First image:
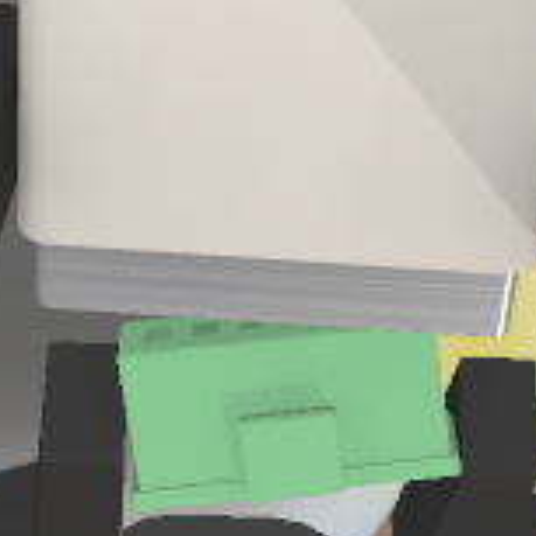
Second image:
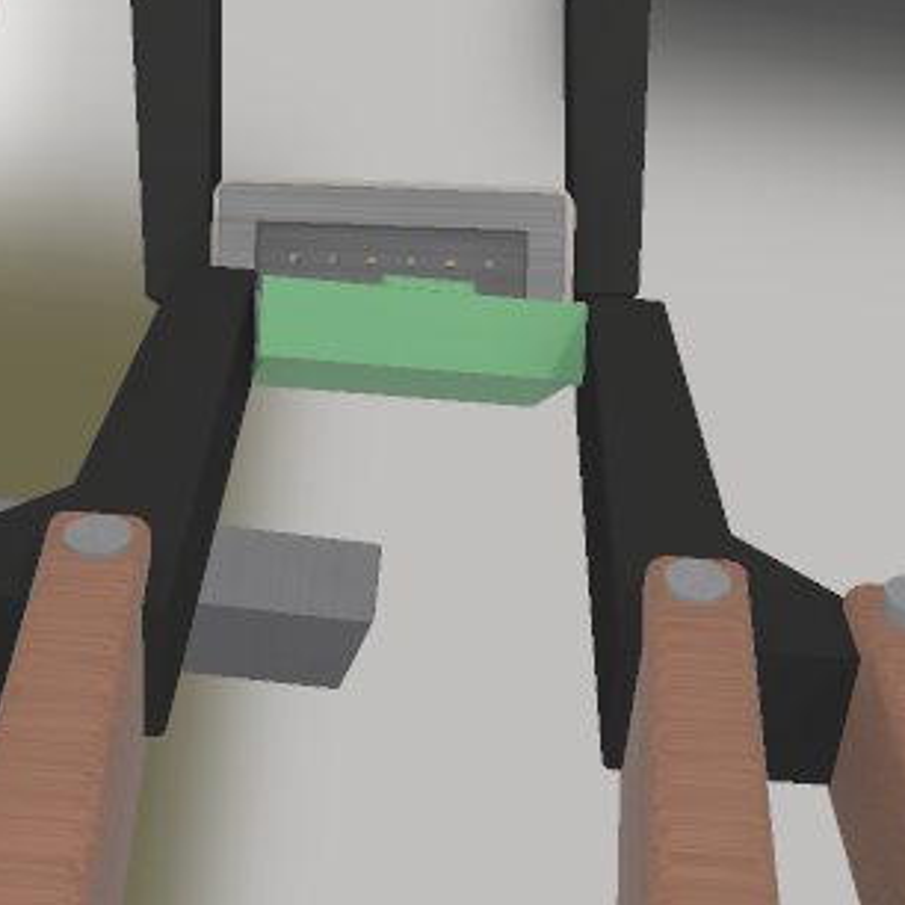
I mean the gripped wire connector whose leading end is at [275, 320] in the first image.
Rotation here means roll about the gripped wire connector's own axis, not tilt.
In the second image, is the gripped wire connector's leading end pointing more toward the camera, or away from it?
Away
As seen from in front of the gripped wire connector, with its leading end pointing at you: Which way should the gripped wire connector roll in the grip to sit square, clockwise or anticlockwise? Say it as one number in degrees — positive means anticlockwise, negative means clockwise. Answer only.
2
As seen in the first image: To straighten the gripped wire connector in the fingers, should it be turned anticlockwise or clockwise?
Anticlockwise
